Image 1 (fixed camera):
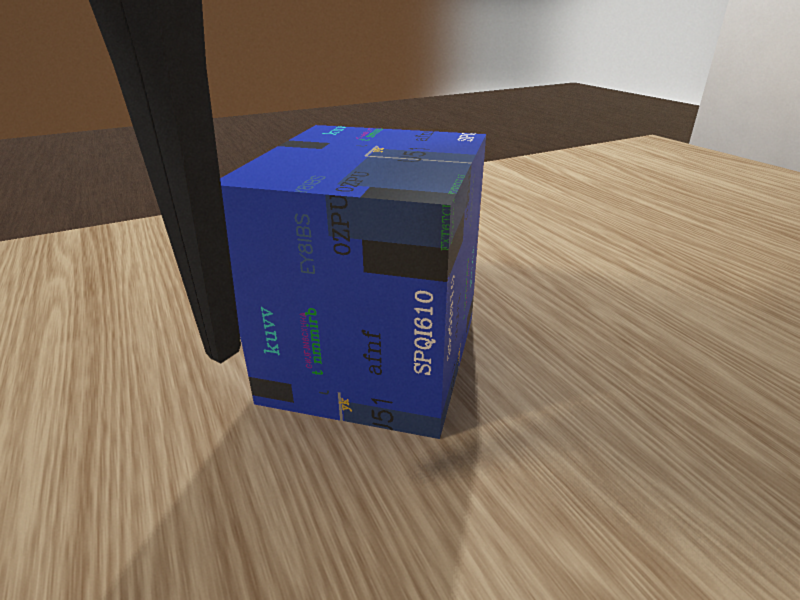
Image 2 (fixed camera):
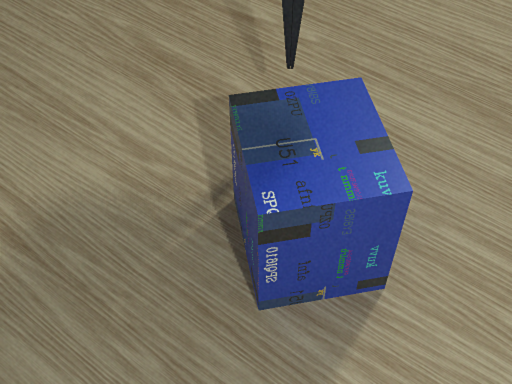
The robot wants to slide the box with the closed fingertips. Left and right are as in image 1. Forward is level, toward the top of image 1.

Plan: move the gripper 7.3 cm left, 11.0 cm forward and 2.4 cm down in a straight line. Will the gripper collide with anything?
No.
